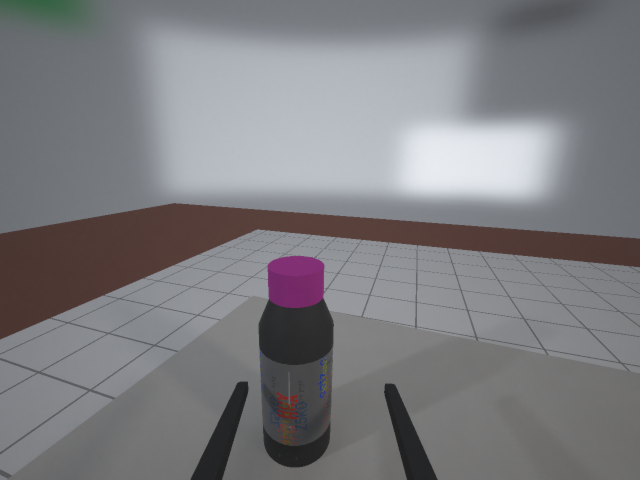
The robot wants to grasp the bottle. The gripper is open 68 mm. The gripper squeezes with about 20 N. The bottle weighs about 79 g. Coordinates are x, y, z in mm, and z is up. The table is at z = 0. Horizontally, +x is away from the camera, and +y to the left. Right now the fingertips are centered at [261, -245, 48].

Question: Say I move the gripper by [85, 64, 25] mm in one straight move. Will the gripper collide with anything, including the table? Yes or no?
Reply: Yes
